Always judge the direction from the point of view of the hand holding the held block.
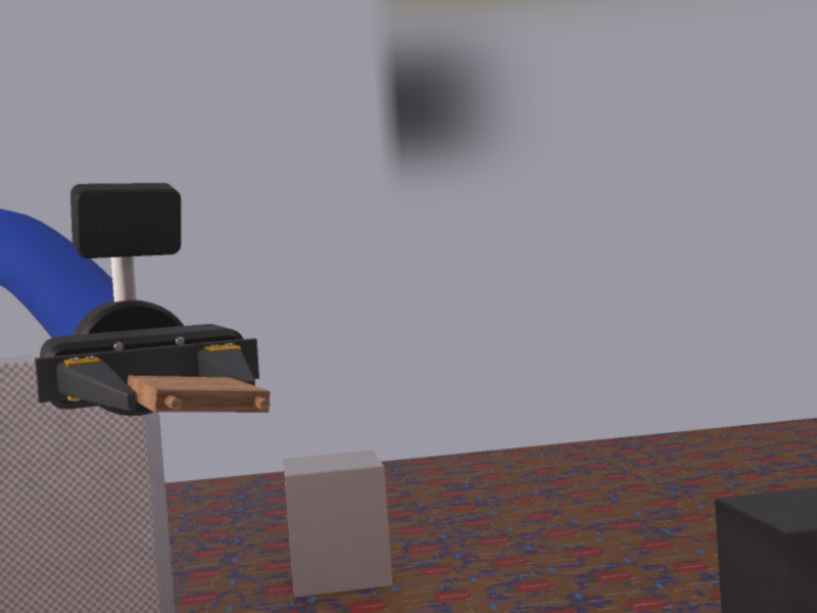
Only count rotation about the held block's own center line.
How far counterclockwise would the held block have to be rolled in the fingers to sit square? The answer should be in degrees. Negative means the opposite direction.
-8
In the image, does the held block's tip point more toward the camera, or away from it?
Toward
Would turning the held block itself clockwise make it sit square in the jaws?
Yes
